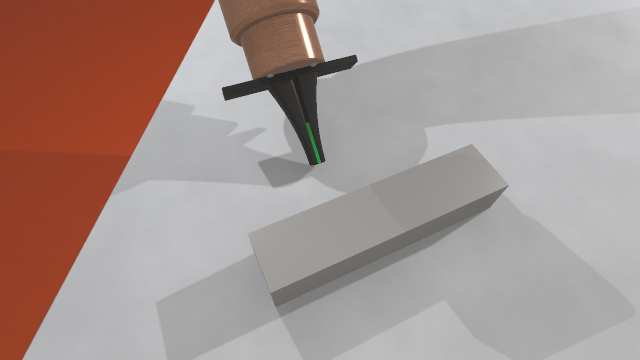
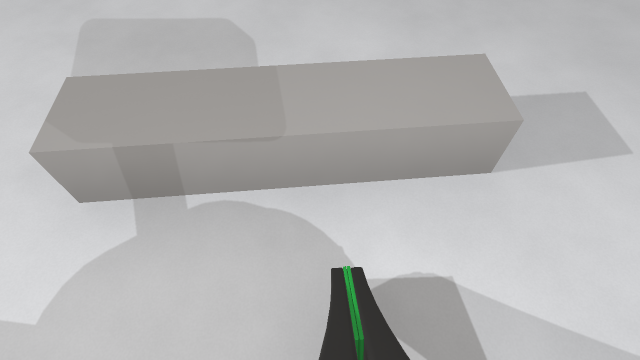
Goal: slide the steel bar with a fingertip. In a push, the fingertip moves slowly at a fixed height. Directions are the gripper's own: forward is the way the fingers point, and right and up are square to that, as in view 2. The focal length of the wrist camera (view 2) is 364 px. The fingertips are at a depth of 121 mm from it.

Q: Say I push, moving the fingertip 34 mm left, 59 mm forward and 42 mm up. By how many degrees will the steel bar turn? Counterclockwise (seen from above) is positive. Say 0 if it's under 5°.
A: -17

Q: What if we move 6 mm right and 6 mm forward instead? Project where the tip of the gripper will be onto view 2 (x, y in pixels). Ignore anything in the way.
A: [361, 273]

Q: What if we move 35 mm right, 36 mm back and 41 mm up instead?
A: [533, 212]
